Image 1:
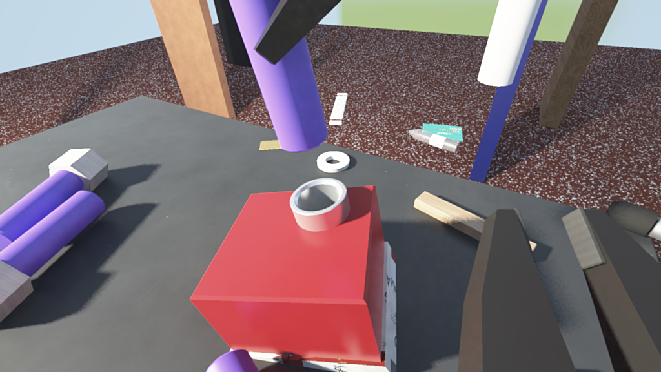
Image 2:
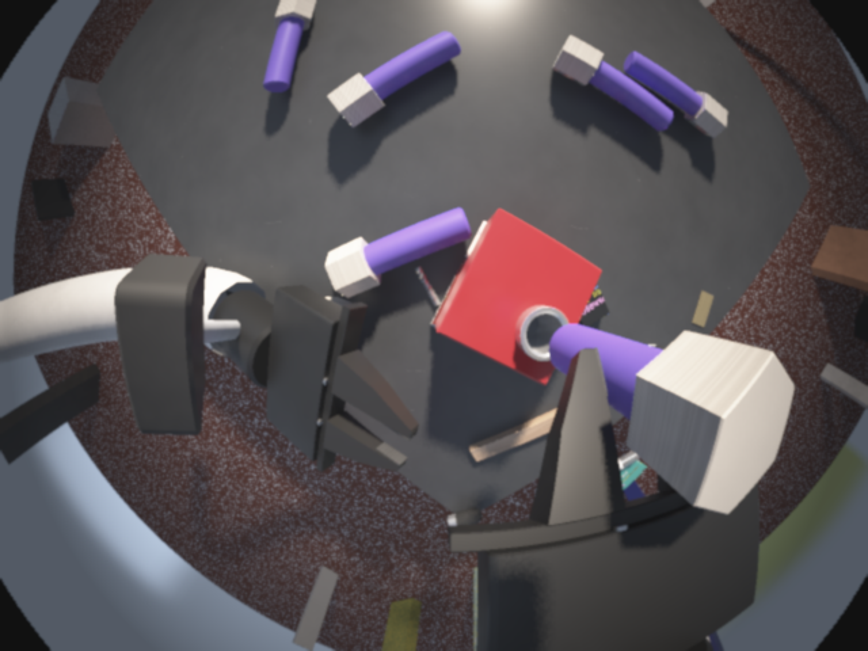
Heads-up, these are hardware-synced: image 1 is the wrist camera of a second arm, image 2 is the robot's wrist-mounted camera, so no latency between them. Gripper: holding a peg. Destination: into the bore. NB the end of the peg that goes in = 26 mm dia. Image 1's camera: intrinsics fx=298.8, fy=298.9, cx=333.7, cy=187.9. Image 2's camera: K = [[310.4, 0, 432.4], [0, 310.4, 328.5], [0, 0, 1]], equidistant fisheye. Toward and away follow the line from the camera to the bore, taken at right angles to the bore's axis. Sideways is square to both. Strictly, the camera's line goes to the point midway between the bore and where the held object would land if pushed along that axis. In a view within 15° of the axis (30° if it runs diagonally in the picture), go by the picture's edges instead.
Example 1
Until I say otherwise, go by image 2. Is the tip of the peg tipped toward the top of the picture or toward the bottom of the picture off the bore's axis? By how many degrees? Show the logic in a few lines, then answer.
Tip at (569, 347)
50 mm back along its center line: (620, 372)
If it were straight, that would be at (620, 372)
The difference has a component of 0.0 px toward the bottom of the picture
At about 2.6 px/mm, that's 0.0 / 2.6 = 0.0 mm
Its back end leans asin(0.0 / 50) = 0° that way
Final answer: 0°

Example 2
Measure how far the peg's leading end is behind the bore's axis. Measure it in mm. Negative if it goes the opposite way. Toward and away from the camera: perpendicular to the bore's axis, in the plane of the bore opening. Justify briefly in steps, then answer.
Image 2: tip at (569, 347), bore at (546, 334)
Image 1: tip at (305, 141), bore at (317, 194)
Let g be the gap along the axis, d the offset away from image 2's camera, and s the offset downward in image 2
s ≈ 1.5 mm
In image 2 it looks 14.6 mm out along the axis: 0.39 g + 0.92 d - 0.01 s = 14.6
In image 1 it looks 28.9 mm out along the axis: 0.81 g + 0.56 d - 0.18 s = 28.9
Solving: g = 35.4 mm, d = 0.9 mm
Final answer: 0.9

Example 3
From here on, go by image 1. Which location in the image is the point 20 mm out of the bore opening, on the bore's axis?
(309, 167)

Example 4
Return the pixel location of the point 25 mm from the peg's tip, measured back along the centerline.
(291, 96)

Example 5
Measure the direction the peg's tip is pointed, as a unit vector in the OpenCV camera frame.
[0.20, 0.79, 0.58]

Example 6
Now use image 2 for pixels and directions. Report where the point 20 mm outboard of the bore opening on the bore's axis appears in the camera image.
(558, 339)

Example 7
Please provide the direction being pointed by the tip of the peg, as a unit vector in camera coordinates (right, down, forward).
[0.00, -0.14, 0.99]

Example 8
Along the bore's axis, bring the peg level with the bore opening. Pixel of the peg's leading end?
(546, 337)

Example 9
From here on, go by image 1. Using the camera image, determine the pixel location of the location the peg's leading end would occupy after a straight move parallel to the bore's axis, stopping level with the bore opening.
(320, 193)

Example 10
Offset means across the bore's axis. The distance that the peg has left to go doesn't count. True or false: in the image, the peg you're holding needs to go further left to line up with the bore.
True
